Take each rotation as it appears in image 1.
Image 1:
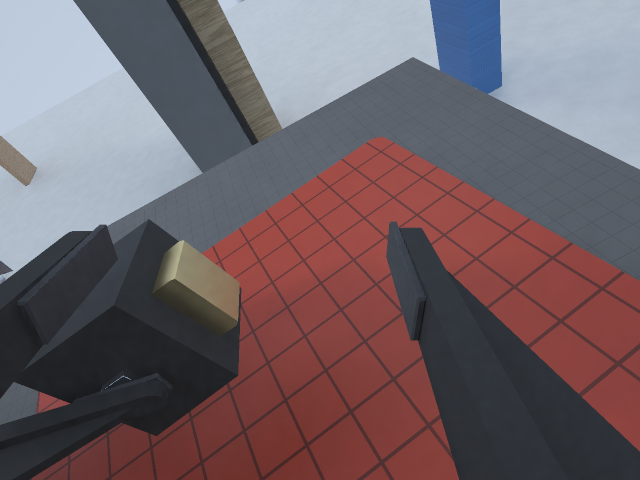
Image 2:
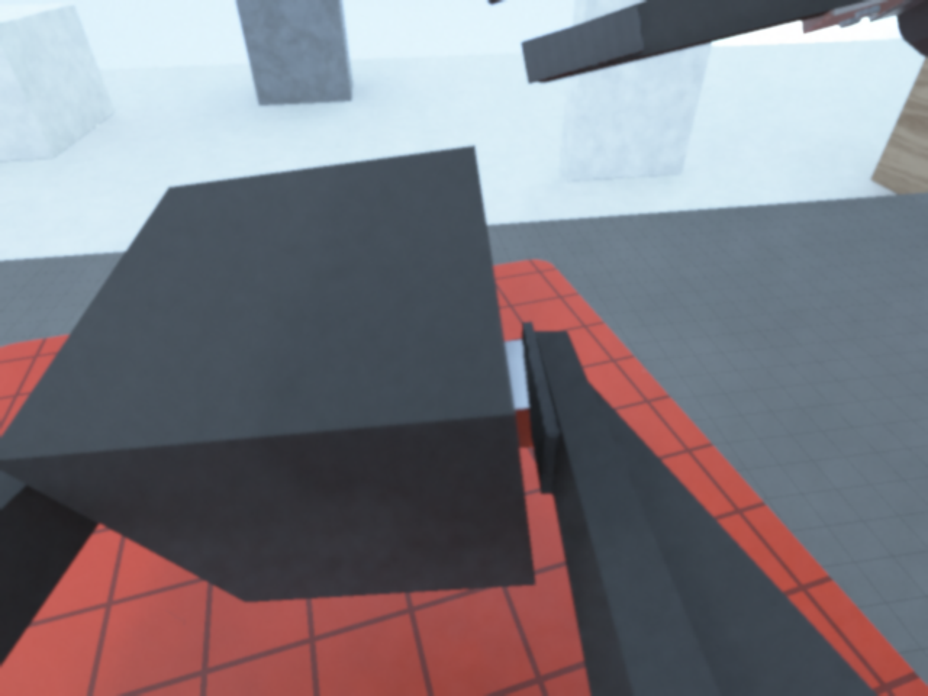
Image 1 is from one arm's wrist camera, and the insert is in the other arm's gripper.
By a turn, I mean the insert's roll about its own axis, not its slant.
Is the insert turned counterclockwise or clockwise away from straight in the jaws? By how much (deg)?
clockwise, 7°
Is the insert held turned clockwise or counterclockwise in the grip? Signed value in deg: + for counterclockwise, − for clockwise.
-7
